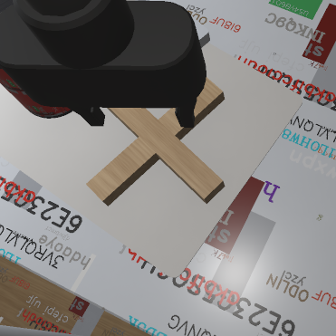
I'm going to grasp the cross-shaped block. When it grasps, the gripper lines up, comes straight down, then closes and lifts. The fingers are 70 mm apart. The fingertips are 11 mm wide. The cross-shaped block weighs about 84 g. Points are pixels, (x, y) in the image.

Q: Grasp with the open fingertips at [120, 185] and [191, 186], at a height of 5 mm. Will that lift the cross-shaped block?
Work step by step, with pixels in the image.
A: Way in: a finger hits the cross-shaped block at [191, 177].
Answer: No.
